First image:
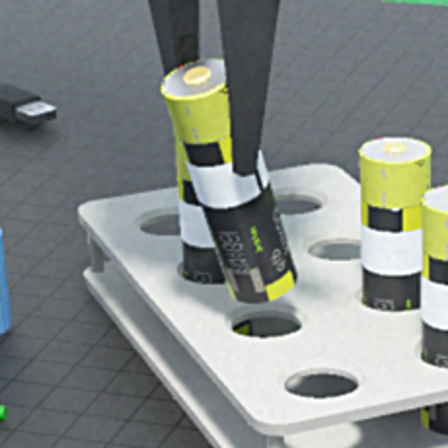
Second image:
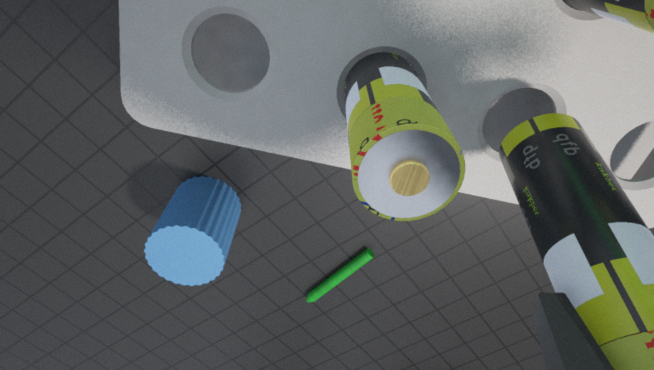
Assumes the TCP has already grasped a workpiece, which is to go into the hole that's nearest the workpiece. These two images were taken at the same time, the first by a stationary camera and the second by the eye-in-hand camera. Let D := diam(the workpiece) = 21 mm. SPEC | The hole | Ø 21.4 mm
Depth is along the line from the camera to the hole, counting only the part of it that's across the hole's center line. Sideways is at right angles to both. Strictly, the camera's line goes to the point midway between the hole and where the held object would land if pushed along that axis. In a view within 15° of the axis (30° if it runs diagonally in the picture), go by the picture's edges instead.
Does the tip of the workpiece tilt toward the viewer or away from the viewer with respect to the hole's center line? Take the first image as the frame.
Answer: Away

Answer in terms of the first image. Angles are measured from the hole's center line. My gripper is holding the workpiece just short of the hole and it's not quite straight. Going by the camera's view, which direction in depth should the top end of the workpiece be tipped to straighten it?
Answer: Away from the camera

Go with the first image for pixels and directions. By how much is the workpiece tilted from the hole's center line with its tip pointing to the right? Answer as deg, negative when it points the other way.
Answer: 13

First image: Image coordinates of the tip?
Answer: (264, 283)

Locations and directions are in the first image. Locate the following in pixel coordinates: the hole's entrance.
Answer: (266, 320)

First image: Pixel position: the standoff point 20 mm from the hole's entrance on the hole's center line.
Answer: (263, 258)

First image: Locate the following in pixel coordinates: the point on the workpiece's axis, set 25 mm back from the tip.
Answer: (241, 213)

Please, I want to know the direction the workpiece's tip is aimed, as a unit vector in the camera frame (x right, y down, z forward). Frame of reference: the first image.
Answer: [0.21, 0.73, 0.65]

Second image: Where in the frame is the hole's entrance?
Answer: (521, 125)

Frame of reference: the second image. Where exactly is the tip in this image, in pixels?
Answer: (539, 143)

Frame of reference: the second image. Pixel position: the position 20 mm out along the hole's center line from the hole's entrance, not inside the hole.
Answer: (552, 156)

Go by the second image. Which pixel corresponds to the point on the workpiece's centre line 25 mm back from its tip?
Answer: (577, 217)

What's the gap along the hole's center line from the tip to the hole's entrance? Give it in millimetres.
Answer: 12.1 mm

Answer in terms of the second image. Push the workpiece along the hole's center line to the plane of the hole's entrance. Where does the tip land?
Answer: (521, 125)

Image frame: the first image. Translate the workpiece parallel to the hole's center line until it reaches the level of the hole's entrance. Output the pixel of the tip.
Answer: (265, 320)
